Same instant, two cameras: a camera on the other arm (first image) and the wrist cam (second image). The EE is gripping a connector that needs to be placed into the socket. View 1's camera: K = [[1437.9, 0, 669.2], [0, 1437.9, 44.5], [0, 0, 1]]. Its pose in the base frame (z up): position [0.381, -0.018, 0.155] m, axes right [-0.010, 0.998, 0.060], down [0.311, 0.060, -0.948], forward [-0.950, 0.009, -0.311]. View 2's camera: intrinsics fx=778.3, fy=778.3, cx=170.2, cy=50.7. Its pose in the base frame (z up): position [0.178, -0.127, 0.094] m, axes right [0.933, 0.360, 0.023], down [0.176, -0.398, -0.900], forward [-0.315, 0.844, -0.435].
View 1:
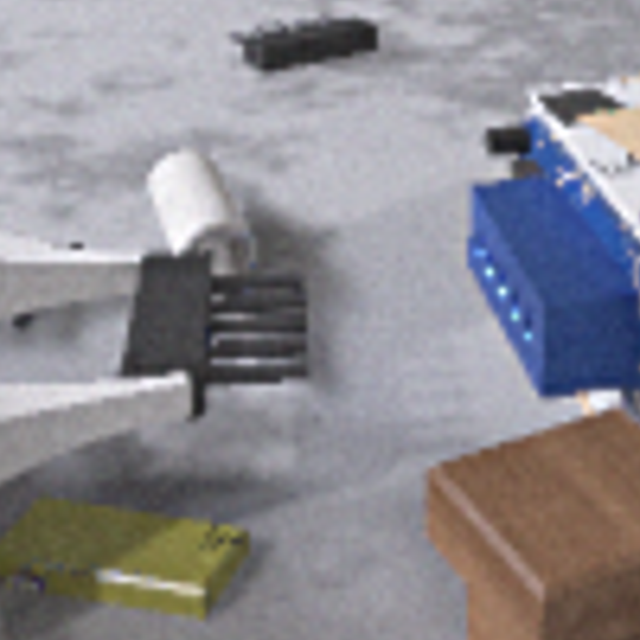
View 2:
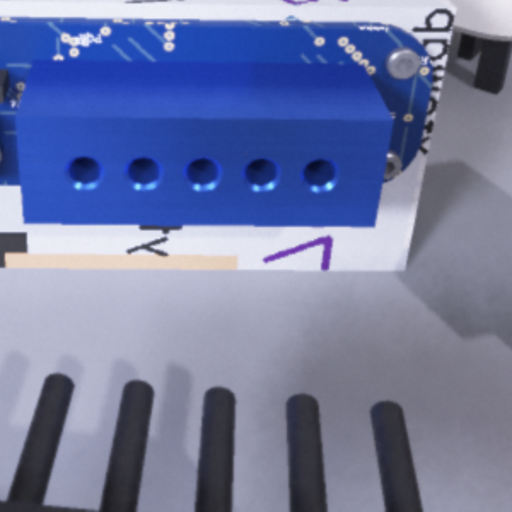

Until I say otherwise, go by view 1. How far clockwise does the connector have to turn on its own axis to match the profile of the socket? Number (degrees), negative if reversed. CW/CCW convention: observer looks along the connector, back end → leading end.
1

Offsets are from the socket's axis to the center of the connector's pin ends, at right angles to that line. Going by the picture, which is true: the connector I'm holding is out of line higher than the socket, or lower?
lower

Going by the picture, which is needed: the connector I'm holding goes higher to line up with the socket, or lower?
higher

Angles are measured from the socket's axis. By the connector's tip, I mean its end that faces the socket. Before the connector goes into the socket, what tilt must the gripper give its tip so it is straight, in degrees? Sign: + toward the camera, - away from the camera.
-5°

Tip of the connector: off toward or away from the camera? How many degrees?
Toward, 5°

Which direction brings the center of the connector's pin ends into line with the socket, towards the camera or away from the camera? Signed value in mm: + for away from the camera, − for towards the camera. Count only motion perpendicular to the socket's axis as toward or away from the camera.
-1.3

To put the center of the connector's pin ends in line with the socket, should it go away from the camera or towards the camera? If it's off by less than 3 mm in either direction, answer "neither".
neither
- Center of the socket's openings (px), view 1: (502, 284)
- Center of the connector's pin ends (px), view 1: (307, 323)
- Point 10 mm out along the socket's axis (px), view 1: (447, 291)
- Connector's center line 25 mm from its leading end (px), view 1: (150, 330)
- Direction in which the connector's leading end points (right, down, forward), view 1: [0.96, 0.00, 0.27]
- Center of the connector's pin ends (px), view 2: (219, 398)
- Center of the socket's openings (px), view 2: (202, 174)
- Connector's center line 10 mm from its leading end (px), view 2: (214, 492)
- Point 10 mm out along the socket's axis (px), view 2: (206, 220)
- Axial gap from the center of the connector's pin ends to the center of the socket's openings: 34.0 mm
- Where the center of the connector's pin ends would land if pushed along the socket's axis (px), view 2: (201, 190)
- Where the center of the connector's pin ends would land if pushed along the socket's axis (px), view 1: (502, 297)
